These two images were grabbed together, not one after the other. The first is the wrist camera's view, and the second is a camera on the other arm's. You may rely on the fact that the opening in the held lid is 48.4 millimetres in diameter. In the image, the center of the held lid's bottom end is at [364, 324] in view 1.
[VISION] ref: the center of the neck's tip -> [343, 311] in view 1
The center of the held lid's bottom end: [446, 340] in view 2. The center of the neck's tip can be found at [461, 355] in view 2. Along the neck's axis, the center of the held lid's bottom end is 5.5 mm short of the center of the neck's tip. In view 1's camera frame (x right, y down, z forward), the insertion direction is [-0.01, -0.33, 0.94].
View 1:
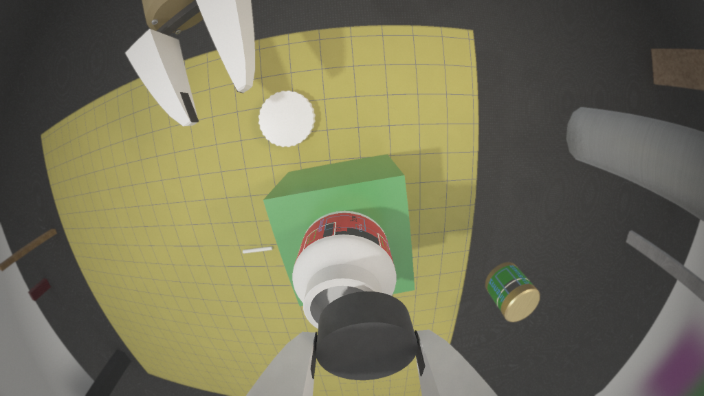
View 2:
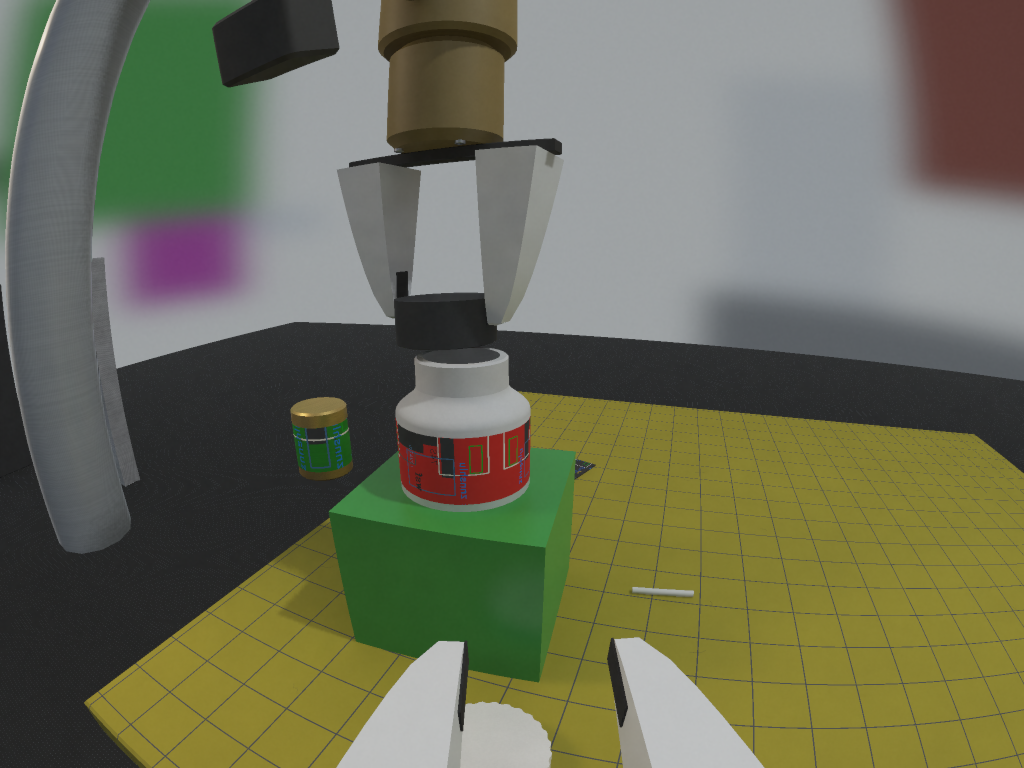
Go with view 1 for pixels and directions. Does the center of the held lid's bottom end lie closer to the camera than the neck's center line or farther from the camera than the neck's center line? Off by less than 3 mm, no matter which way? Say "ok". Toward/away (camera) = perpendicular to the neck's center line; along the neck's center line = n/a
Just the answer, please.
Farther
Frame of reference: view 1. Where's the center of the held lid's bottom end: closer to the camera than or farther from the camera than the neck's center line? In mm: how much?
6.1 mm farther
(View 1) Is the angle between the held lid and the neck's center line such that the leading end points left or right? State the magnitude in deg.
1 degree left
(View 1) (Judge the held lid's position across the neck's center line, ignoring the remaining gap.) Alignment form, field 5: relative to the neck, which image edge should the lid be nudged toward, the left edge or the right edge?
Left edge
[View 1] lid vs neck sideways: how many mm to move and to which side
11.7 mm, left
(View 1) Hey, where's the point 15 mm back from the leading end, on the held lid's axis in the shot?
[366, 344]
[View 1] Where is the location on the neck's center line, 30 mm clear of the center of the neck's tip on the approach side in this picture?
[342, 352]
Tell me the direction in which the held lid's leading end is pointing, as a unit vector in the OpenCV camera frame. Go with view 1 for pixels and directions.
[-0.03, -0.33, 0.94]
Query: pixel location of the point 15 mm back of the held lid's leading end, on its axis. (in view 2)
[445, 311]
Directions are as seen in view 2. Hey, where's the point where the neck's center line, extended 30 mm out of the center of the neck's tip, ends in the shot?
[460, 294]
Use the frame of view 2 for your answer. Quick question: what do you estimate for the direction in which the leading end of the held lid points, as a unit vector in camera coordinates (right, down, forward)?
[0.02, 0.97, 0.26]
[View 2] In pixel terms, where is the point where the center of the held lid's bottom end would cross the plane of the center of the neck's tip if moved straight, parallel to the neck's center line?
[447, 351]
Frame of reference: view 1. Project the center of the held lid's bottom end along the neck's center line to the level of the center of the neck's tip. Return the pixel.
[364, 318]
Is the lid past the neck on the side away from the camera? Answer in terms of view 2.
Yes
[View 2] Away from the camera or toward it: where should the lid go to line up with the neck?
Toward it
